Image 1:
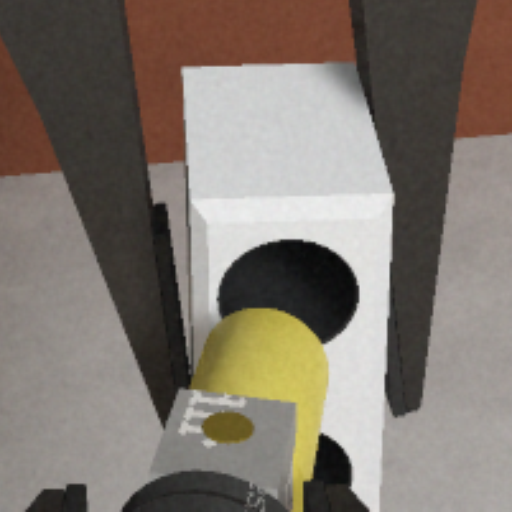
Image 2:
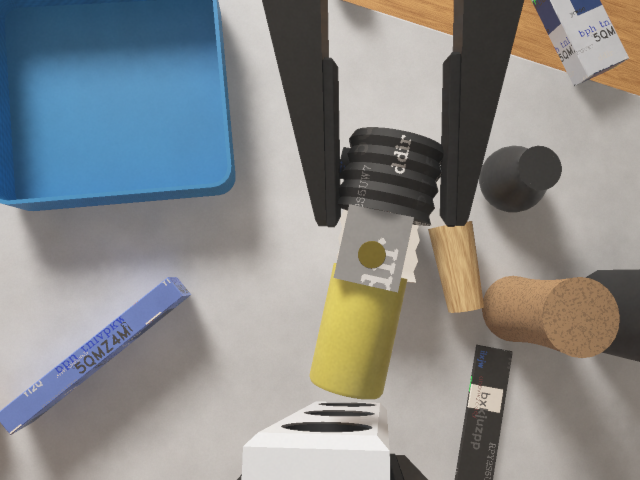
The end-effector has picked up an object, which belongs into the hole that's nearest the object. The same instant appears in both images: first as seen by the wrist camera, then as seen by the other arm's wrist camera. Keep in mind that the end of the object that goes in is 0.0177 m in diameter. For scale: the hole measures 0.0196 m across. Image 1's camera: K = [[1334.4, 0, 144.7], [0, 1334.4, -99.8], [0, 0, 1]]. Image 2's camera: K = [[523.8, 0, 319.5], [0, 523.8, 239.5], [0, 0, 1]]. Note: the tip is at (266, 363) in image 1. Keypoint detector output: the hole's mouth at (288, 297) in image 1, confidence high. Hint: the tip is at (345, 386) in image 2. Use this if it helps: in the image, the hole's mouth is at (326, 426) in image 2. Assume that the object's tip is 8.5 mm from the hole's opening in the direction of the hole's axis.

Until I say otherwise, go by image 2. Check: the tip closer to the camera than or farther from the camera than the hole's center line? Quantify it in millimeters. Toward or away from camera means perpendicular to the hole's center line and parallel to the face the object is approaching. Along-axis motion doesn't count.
Farther, 4 mm
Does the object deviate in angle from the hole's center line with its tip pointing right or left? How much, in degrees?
Left, 12°
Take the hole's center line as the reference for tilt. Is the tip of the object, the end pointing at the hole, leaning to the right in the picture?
No
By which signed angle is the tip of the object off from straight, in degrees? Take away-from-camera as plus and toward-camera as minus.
+12°
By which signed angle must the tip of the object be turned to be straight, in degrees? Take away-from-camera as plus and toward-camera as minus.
-12°
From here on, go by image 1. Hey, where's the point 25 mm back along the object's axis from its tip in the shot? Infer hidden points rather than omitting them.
(237, 473)
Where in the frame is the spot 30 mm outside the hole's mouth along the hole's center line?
(312, 458)
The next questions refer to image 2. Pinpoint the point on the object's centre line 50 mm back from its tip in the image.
(390, 179)
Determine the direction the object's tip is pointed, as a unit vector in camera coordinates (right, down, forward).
[-0.21, 0.98, -0.02]
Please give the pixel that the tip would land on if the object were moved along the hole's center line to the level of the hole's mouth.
(345, 425)
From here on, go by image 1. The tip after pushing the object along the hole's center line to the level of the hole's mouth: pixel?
(261, 321)
